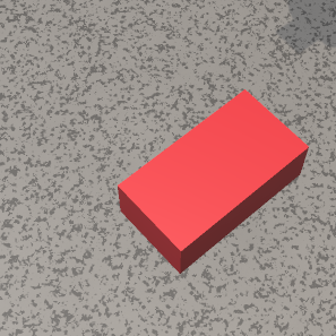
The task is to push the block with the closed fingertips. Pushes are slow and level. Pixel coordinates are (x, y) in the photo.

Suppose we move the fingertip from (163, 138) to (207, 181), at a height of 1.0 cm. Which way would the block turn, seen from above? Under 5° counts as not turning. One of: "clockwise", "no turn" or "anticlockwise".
no turn
